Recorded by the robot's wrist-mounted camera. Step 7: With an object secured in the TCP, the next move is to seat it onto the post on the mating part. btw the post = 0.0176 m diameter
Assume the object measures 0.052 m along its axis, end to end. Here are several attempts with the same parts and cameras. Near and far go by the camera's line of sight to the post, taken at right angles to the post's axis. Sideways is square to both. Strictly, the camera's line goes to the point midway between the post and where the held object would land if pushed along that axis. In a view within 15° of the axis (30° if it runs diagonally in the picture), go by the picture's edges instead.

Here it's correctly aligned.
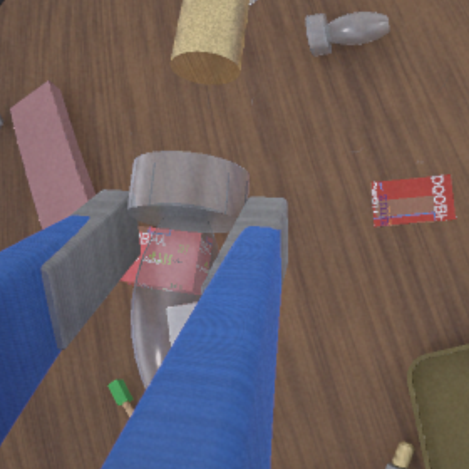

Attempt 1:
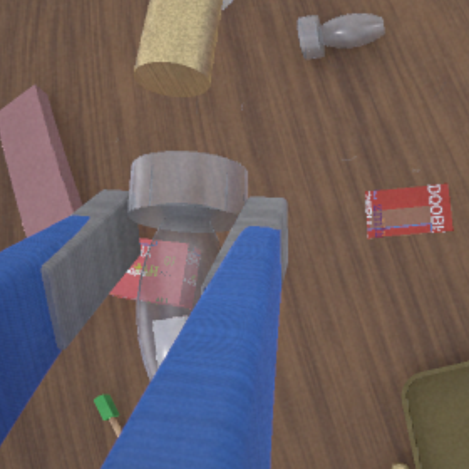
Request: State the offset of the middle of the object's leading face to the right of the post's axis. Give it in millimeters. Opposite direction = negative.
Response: 7.0
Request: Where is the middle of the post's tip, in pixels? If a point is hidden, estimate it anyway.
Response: (171, 80)
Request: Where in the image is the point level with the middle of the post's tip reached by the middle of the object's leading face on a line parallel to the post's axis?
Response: (198, 102)

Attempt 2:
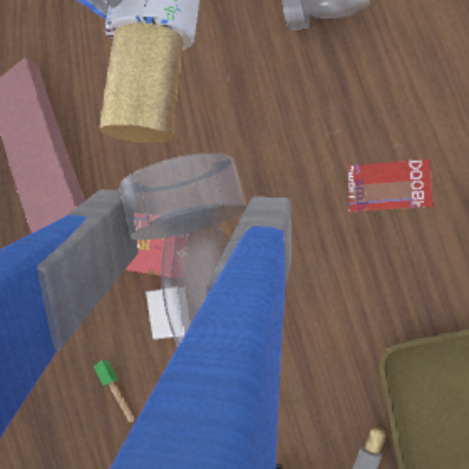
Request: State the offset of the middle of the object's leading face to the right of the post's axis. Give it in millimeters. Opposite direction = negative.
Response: 10.4
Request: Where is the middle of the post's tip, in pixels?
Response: (135, 134)
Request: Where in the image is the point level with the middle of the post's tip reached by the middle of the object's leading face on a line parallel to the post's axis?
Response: (179, 136)

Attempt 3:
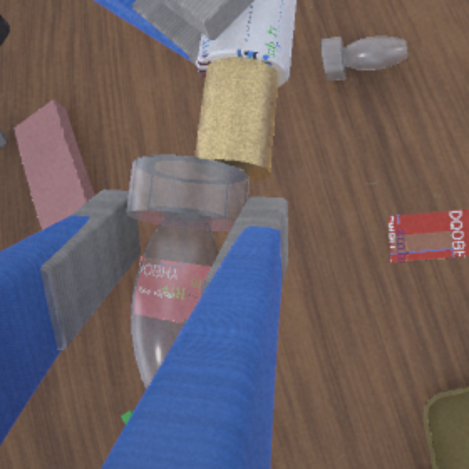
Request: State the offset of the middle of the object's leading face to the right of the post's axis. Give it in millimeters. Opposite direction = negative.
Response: -9.3
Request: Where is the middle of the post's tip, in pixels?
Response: (231, 171)
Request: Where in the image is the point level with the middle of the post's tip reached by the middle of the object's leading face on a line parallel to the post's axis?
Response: (191, 168)

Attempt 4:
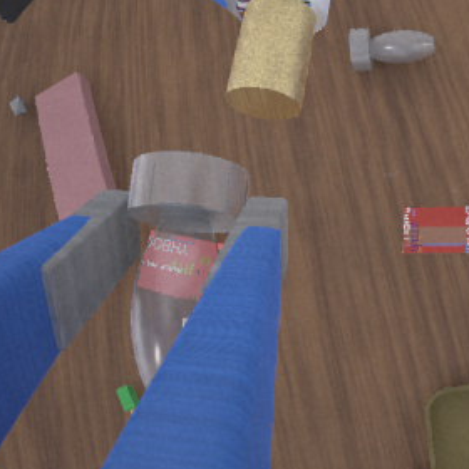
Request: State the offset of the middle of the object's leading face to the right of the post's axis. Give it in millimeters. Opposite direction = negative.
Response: -13.1
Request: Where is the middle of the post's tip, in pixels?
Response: (262, 104)
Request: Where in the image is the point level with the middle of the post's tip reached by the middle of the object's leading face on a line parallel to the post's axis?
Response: (205, 106)

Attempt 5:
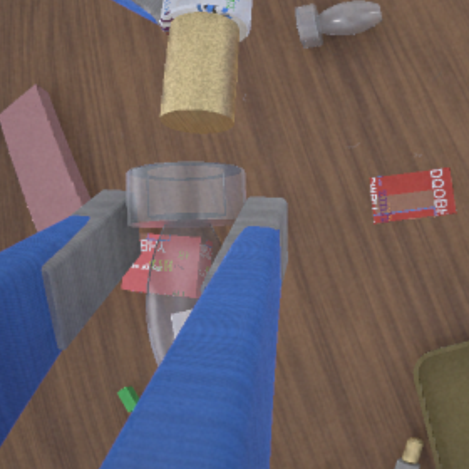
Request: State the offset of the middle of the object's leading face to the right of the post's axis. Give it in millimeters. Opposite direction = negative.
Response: -2.0
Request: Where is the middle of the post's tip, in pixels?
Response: (197, 122)
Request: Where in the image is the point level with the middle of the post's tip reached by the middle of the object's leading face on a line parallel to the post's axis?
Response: (188, 121)
